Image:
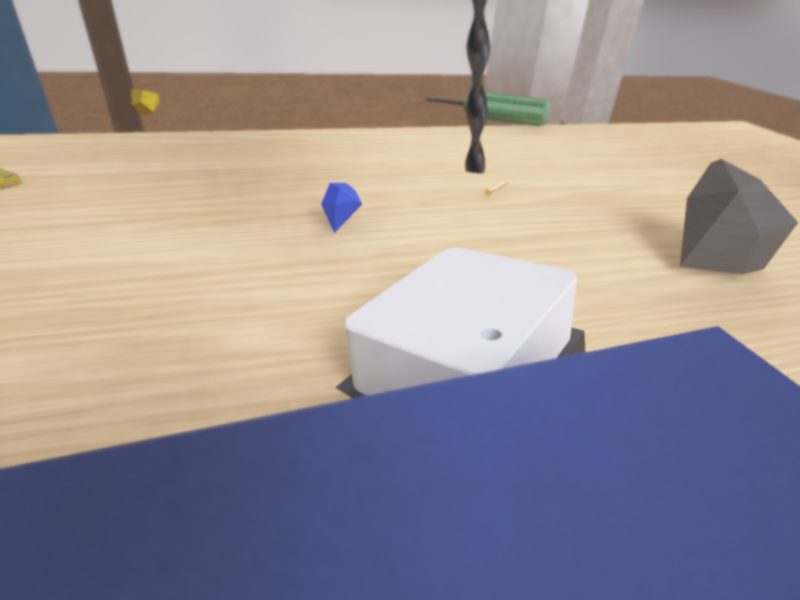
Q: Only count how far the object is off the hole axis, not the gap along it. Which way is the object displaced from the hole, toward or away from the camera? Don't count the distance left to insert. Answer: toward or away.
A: away
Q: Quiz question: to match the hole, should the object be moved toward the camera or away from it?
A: Toward it
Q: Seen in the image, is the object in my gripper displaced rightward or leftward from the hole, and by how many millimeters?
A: Leftward, 4 mm
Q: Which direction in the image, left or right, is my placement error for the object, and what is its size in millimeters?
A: Left, 4 mm
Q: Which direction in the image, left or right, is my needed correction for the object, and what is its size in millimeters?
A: Right, 4 mm
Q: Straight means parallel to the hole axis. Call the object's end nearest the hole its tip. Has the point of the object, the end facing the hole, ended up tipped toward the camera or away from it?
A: Away from it
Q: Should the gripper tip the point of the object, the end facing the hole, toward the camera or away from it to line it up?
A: Toward the camera
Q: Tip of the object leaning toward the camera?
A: No
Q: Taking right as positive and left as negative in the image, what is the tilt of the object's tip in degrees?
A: -2°
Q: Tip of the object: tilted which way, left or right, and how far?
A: 2° to the left
